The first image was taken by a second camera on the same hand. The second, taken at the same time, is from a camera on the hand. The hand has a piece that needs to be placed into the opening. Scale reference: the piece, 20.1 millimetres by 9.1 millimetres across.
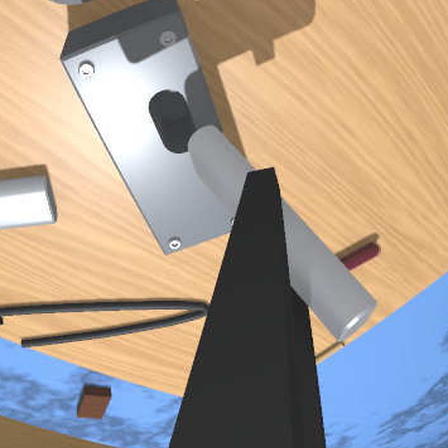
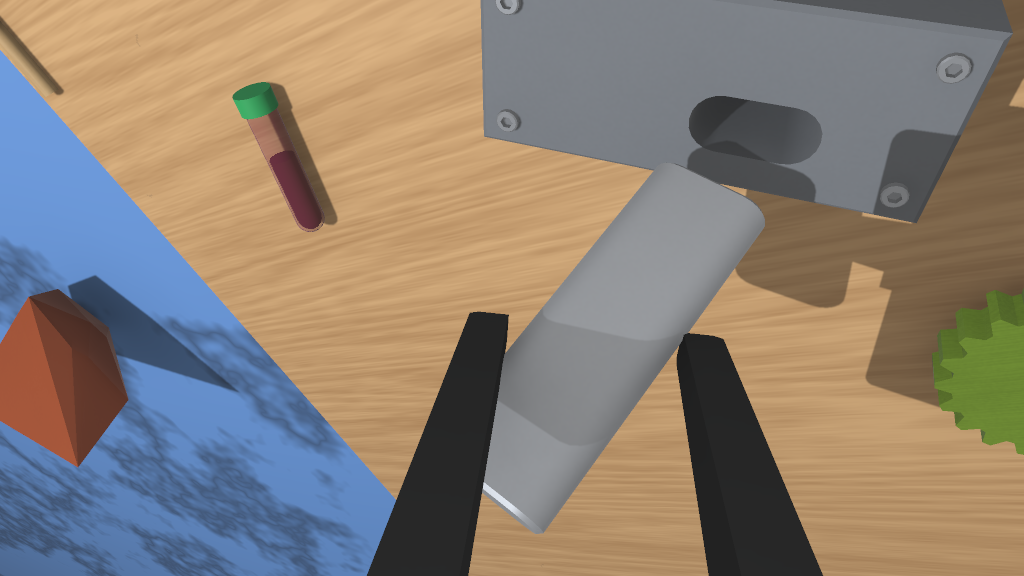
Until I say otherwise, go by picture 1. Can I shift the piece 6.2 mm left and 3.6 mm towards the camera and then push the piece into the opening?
No. Swing the piece's back end 21.1° left and 18.7° towards the camera, pivoting on its tip. Then make that move, and push it straight in.
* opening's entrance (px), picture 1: (174, 122)
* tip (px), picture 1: (205, 150)
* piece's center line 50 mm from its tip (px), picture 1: (331, 293)
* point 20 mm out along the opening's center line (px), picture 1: (182, 161)
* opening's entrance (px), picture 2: (753, 130)
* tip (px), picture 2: (710, 194)
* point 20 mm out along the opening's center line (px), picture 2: (739, 198)
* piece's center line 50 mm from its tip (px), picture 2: (523, 437)
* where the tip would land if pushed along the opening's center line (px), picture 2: (721, 155)
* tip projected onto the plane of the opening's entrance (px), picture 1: (198, 127)
